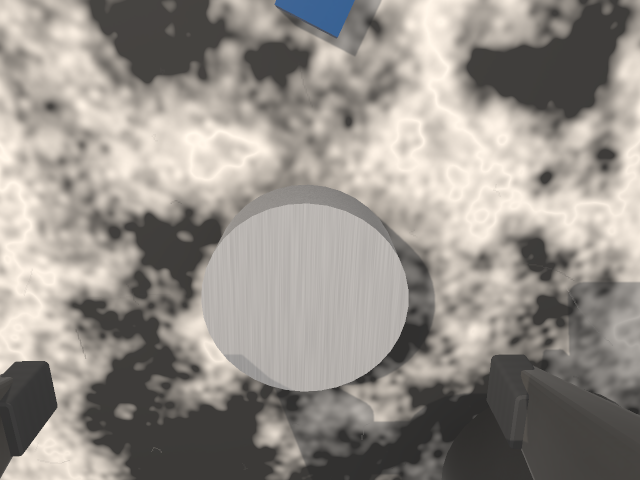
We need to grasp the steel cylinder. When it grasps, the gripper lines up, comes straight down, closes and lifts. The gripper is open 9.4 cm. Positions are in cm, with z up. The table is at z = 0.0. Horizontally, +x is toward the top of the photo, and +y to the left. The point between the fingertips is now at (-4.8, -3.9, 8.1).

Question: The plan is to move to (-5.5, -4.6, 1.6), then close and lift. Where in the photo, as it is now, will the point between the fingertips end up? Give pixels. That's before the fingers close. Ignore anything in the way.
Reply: (308, 284)

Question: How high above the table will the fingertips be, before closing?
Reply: 1.6 cm

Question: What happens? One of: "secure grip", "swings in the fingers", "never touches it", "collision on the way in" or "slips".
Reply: secure grip
